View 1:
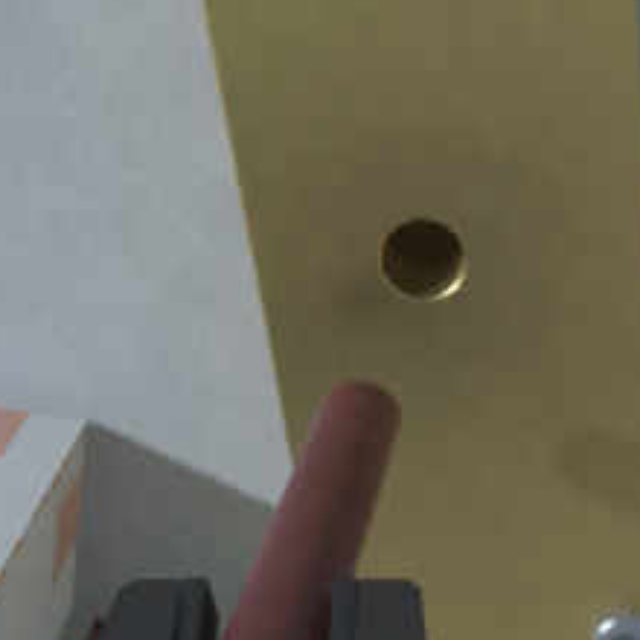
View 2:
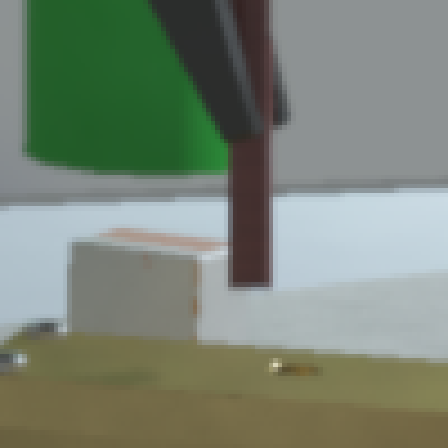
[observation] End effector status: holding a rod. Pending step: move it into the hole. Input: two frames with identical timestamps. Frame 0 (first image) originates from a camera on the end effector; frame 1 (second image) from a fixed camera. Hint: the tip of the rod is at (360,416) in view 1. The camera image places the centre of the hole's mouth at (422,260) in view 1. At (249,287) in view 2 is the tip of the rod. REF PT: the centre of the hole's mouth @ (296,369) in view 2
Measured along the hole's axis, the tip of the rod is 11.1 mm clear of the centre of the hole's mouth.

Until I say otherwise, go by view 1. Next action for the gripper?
Swing the rod's tail end 7° to the right and 6° nearer to the camera, pivoting on its tip. Shift the rod 3.6 mm to the right and 10.2 mm nearer to the camera. Then slide it straight in.
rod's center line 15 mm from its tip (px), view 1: (319,528)
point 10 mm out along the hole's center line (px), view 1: (418,305)
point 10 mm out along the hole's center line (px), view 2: (299,306)
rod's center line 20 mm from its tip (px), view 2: (249,159)
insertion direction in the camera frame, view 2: [-0.05, 0.98, 0.18]
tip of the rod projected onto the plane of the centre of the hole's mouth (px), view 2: (247,357)
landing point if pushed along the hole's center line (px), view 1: (370,358)
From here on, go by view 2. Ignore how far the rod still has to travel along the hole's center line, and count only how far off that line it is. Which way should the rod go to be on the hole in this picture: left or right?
right
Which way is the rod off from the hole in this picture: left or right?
left
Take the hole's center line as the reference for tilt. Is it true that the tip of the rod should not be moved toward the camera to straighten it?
Yes
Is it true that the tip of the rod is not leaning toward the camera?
No
